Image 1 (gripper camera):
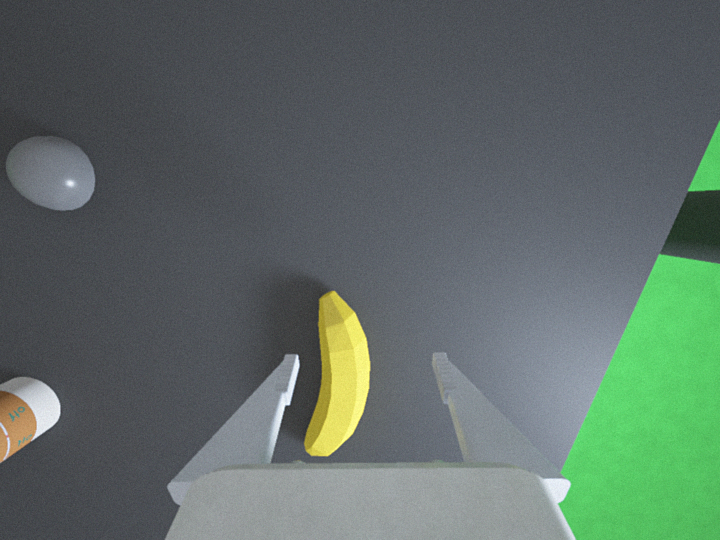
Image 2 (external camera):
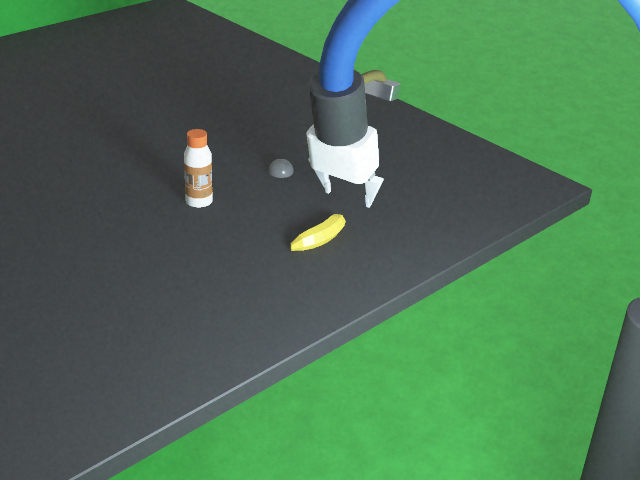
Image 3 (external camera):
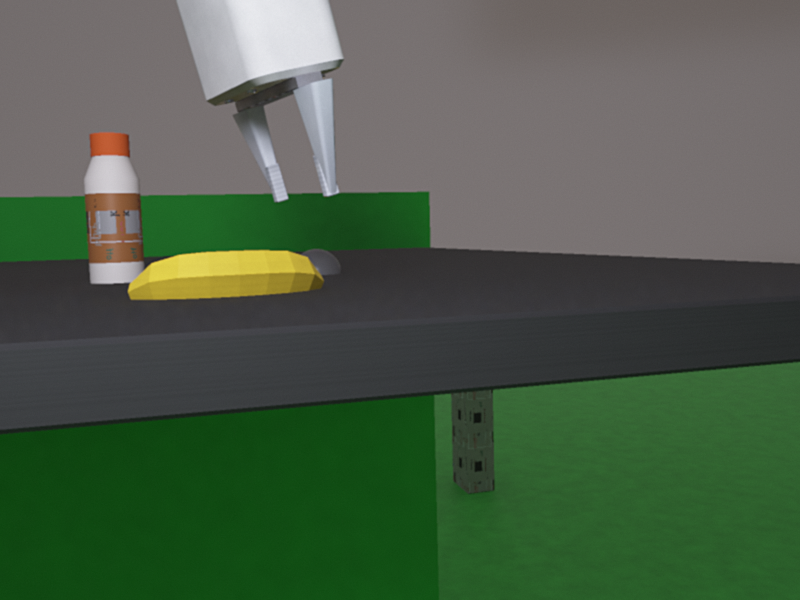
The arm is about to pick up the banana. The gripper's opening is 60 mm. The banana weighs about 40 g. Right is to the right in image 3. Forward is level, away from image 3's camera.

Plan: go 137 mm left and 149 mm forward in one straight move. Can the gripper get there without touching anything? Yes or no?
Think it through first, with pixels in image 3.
Path of the gripper's tip: [305, 198] to [146, 211]
Height above the table: 53 mm to 53 mm
After 157 mm, a finger hits the bottle at [124, 141].
Answer: No
